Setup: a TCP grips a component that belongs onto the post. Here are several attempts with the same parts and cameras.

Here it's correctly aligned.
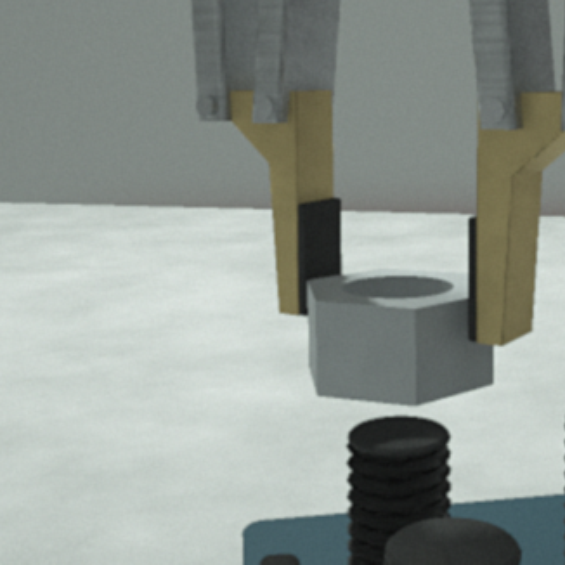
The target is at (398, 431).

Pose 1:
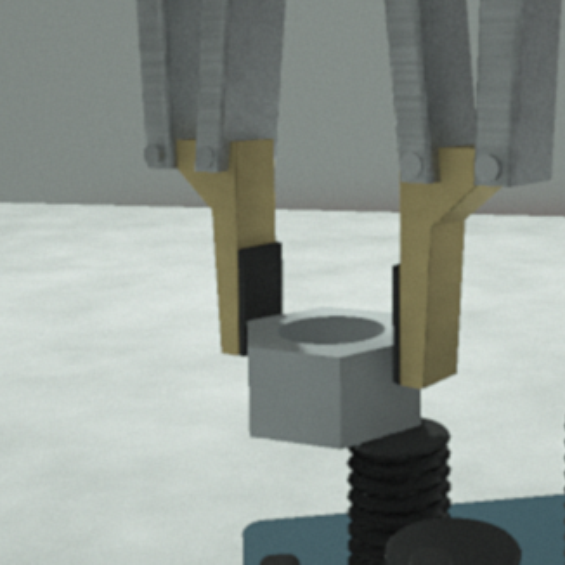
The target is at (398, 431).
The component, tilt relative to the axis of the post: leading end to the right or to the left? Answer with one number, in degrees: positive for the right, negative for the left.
0

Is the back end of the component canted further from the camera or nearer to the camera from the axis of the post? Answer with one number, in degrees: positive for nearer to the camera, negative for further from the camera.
1

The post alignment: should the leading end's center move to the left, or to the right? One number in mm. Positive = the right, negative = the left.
12.7

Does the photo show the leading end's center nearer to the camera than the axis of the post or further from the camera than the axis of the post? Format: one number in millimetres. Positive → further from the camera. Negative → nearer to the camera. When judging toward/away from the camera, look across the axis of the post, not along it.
8.9
